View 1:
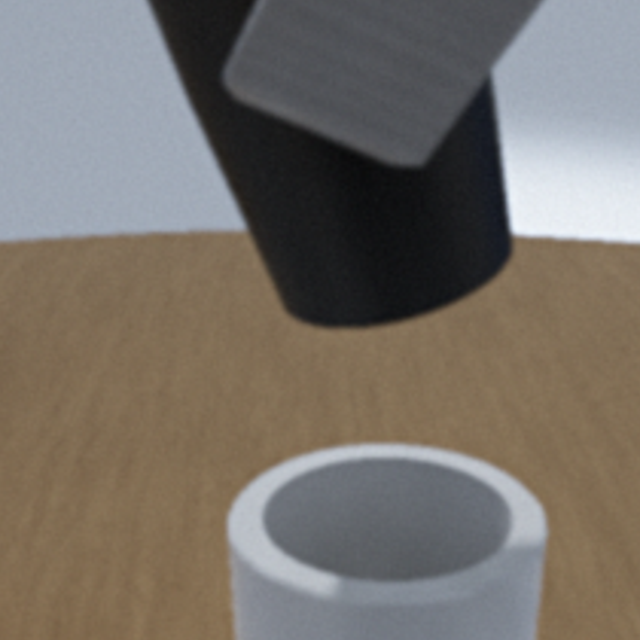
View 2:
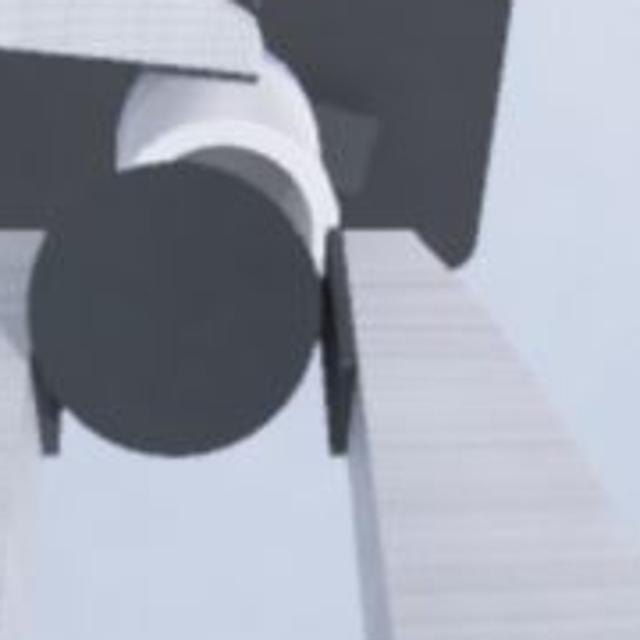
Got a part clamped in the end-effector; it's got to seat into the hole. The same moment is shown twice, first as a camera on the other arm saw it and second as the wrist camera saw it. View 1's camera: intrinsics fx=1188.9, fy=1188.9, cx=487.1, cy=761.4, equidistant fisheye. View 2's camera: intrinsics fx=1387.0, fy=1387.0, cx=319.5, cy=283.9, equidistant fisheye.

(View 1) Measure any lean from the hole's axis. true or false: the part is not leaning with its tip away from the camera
false
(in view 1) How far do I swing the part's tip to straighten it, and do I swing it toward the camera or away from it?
10°, toward the camera
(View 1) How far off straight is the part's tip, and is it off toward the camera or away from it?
10°, away from the camera
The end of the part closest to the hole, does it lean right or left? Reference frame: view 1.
It leans right.
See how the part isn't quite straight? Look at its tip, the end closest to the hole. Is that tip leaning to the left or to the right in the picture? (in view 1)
Right
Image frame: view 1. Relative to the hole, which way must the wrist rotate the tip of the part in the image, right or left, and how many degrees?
Left, 16 degrees
